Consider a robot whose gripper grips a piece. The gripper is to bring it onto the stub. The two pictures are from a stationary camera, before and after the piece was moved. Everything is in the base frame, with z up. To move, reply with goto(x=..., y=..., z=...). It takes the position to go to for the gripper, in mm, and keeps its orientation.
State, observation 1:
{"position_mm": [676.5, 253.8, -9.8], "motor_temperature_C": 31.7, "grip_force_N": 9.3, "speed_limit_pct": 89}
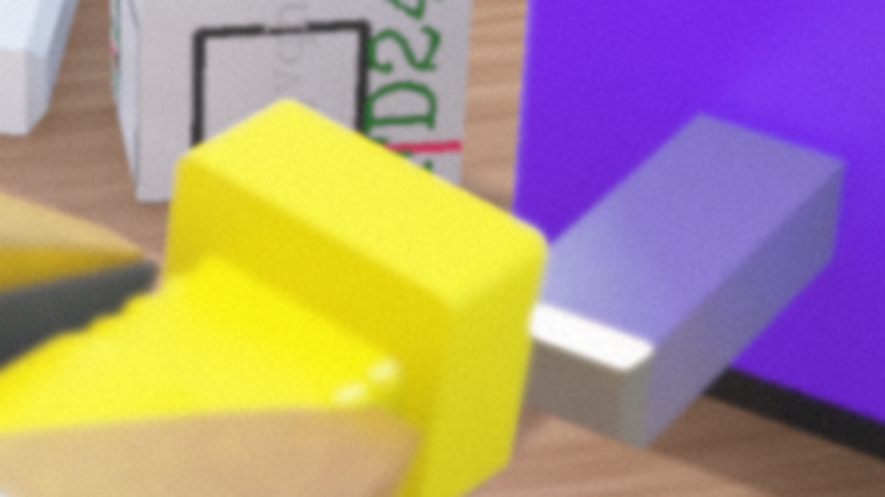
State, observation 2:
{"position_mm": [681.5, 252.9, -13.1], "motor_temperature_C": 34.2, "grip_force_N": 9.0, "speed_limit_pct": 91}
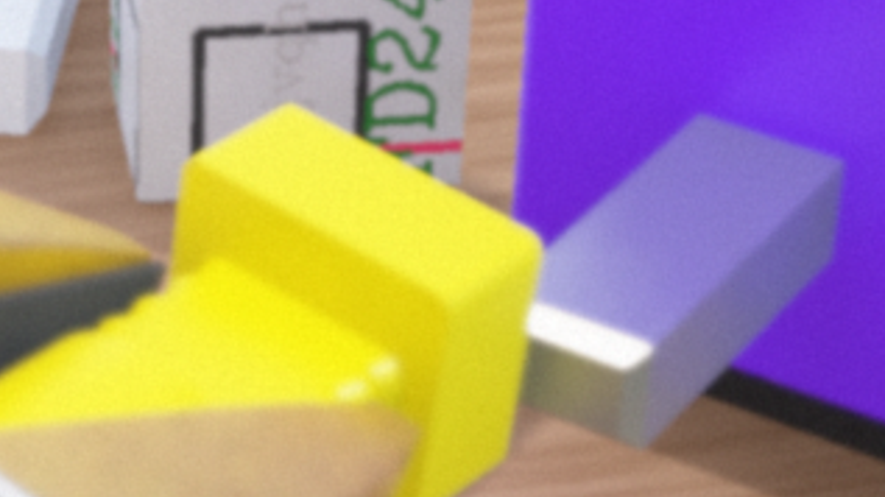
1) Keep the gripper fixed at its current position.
goto(x=681.5, y=252.9, z=-13.1)
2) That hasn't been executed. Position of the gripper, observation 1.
[676.5, 253.8, -9.8]
